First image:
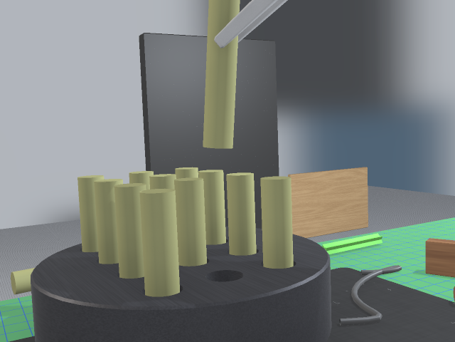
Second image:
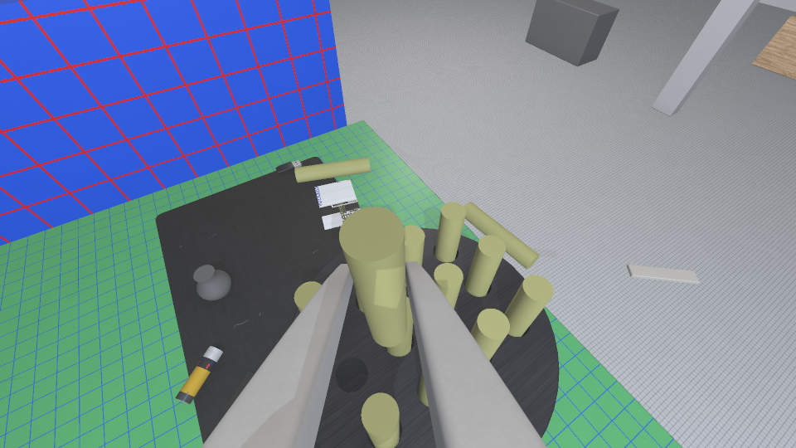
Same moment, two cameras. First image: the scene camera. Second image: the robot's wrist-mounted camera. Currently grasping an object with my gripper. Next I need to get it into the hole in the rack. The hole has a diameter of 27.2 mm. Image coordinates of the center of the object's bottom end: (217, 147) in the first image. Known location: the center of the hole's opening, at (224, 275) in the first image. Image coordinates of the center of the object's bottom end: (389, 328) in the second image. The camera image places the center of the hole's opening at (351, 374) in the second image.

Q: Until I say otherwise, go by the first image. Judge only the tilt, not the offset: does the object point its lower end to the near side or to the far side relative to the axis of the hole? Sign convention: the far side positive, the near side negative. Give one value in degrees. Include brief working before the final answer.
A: If it were straight, the object would be seen about 88° from end-on
It's seen about 86° from end-on
Its top leans 88 - 86 = 2° to the near side, so its lower end points to the far side
So: 2
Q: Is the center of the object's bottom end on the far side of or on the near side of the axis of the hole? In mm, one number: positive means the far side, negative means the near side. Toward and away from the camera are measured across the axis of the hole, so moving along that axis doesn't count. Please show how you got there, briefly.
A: The first image: lower end at (217, 147), hole at (224, 275)
The second image: lower end at (389, 328), hole at (351, 374)
Let g be the gap along the axis, d the offset away from the first image's camera, and s the offset to the right in the first image
s ≈ -1.2 mm
In the first image it looks 95.3 mm out along the axis: 0.96 g + 0.29 d = 95.3
In the second image it looks 31.0 mm across the axis (right is positive): 0.92 d - 0.39 s = 31.0
Solving: g = 89.2 mm, d = 33.2 mm
So: 33.2
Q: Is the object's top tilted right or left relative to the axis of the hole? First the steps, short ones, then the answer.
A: Lower end at (217, 147)
50 mm back along its center line: (220, 80)
If it were straight, that would be at (215, 80)
The difference has a component of 5.6 px right
At about 1.34 px/mm, that's 5.6 / 1.34 = 4.2 mm
Its top leans asin(4.2 / 50) = 5° that way, so its lower end points left
So: Right
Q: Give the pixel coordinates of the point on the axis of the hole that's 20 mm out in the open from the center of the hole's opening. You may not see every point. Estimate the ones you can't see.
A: (223, 247)
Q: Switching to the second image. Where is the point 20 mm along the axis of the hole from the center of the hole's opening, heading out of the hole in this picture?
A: (348, 367)
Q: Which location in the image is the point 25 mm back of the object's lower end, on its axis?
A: (386, 314)
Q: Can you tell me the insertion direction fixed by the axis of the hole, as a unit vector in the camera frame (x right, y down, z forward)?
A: [0.00, 0.63, 0.77]
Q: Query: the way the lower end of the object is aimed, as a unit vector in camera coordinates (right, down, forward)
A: [0.03, 0.56, 0.83]
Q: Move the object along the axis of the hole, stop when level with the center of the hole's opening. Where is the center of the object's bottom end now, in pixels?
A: (391, 369)
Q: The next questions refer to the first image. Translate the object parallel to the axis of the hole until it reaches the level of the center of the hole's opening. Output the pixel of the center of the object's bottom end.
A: (222, 262)
